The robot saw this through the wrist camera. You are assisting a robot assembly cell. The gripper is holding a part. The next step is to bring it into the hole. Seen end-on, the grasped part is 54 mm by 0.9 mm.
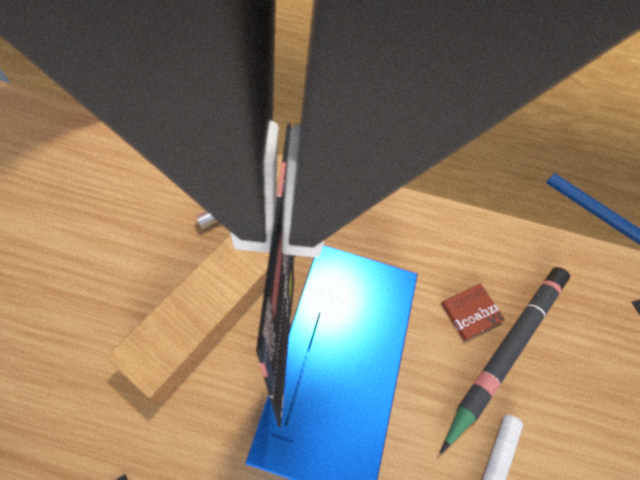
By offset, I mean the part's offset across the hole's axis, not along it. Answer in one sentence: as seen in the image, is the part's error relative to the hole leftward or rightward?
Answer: Its error is leftward.

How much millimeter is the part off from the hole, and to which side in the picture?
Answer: 8.4 mm to the left

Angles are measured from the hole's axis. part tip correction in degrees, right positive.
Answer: -2

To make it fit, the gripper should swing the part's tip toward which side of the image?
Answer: Left

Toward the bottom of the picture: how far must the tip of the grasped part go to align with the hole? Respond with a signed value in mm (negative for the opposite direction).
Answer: -1.6

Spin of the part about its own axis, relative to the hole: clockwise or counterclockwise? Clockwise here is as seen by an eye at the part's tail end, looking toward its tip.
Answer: counterclockwise

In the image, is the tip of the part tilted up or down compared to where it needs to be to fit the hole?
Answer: down

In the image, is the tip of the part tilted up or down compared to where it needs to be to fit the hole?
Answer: down

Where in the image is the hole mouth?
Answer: (304, 365)

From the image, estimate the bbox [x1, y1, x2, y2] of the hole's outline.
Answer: [285, 313, 320, 423]

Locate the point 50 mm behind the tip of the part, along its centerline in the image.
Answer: (282, 293)

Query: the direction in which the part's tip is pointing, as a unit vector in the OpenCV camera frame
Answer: [-0.04, 0.53, 0.84]

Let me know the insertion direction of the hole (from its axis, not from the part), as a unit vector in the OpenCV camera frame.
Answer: [-0.08, 0.45, 0.89]

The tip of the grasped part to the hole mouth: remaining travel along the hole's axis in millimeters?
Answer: Can't tell exactly when looking along the axis: about 32 to 53 mm. A side view would help.

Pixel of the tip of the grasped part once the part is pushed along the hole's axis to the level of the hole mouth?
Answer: (286, 368)

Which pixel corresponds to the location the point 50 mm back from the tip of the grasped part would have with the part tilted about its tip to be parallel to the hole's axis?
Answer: (289, 309)

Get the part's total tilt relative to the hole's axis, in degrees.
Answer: 6 deg
